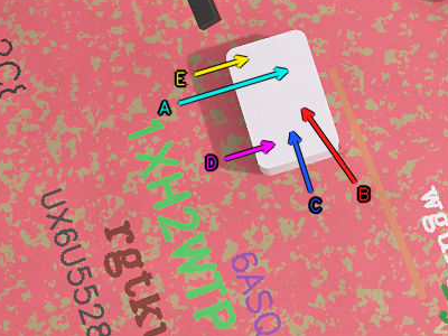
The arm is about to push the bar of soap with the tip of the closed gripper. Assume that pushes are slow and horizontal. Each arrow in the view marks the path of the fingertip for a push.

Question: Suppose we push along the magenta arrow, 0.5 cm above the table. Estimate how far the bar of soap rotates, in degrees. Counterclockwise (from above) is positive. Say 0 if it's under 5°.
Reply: 18

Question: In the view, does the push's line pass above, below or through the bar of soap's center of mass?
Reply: Below it

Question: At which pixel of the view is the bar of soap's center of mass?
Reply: [282, 103]

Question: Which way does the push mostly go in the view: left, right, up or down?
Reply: right

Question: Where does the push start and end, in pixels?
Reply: From [226, 158] to [272, 144]
